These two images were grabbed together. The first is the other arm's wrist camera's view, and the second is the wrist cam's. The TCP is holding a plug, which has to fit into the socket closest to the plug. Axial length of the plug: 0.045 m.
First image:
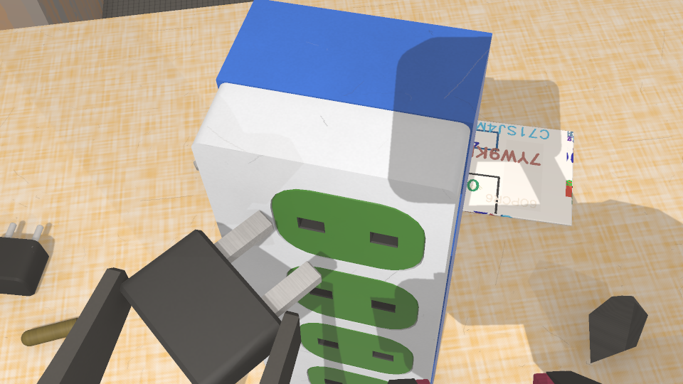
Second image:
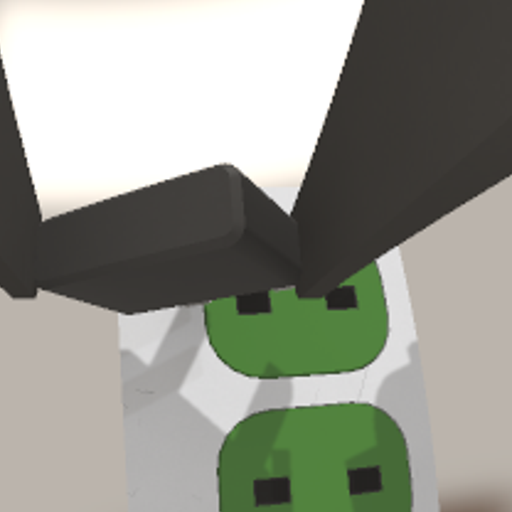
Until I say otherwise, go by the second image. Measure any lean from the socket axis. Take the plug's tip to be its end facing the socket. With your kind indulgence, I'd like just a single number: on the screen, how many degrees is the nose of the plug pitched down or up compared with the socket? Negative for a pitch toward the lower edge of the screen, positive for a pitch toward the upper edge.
+4.6°
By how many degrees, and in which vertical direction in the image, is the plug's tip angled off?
4.6° up
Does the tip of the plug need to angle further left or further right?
Further left
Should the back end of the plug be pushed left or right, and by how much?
Right, 34.1°
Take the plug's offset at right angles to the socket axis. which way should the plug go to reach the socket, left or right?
right
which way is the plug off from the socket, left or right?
left
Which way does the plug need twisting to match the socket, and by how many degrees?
Counterclockwise, 3.3°
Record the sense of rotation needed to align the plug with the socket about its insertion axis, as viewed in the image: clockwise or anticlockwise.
anticlockwise
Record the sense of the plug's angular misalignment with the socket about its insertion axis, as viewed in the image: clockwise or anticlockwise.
clockwise
